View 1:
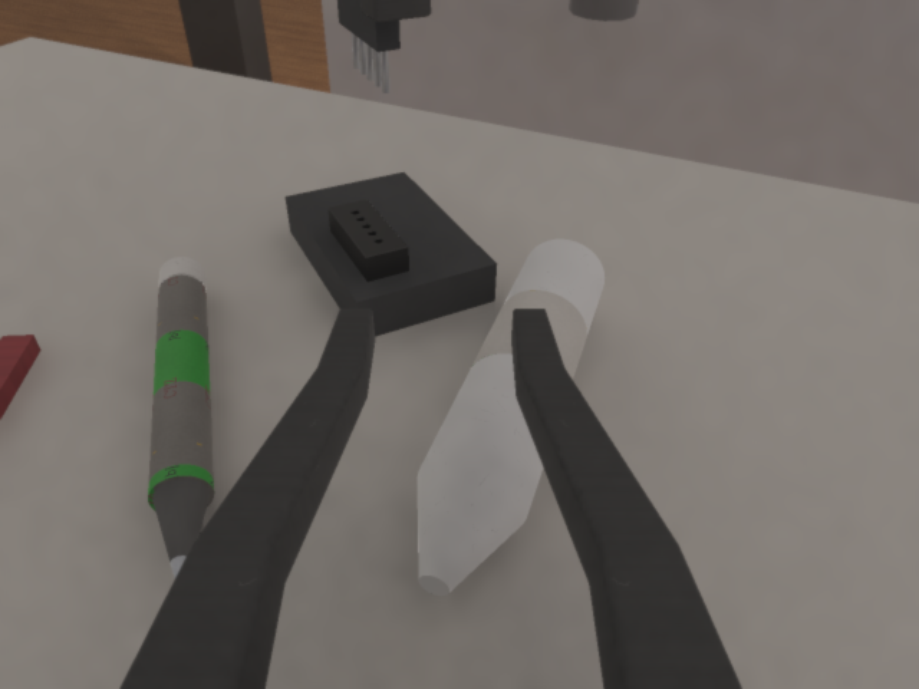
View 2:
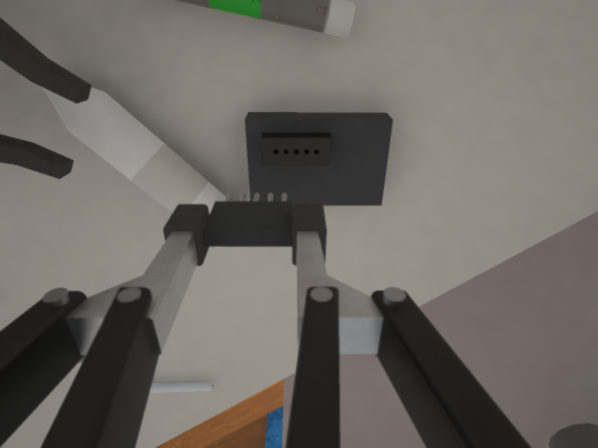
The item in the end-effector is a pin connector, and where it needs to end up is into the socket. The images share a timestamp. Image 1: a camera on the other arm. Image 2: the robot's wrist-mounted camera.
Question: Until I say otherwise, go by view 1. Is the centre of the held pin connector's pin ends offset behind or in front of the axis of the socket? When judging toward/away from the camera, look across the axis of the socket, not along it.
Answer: in front
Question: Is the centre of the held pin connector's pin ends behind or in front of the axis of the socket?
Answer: in front
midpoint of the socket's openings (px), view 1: (366, 225)
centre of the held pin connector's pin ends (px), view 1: (371, 79)
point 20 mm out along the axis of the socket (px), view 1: (362, 168)
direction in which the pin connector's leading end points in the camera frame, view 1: [-0.02, 0.77, 0.64]
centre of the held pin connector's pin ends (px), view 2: (257, 195)
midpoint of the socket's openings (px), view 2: (296, 152)
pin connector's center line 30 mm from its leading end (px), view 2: (248, 238)
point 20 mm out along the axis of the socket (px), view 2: (296, 166)
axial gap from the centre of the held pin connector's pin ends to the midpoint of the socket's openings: 51.7 mm
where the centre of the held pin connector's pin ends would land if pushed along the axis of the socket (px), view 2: (266, 150)
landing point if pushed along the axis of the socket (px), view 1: (381, 248)
